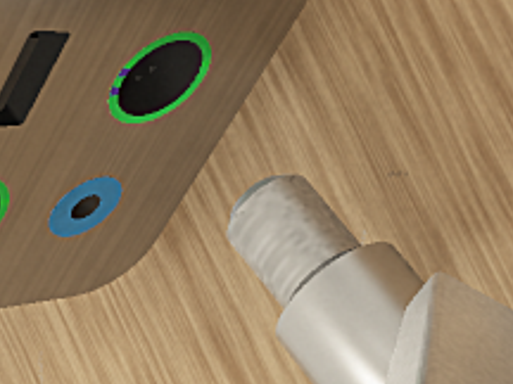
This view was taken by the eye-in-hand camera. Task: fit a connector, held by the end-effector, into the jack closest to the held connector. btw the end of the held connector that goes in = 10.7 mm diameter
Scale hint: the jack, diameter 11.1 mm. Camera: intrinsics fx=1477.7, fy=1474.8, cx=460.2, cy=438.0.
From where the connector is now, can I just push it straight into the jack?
Yes. It's lined up and straight, so push it straight in.

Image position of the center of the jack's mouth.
(160, 78)

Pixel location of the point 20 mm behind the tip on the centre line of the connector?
(371, 336)

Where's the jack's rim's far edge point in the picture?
(177, 99)

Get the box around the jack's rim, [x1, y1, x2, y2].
[117, 39, 202, 115]

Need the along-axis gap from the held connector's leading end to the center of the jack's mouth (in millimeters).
18.8 mm

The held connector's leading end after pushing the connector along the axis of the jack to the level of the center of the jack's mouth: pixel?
(160, 78)

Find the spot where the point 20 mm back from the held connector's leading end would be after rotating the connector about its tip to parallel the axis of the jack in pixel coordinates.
(370, 337)

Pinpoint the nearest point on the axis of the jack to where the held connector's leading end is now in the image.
(259, 200)
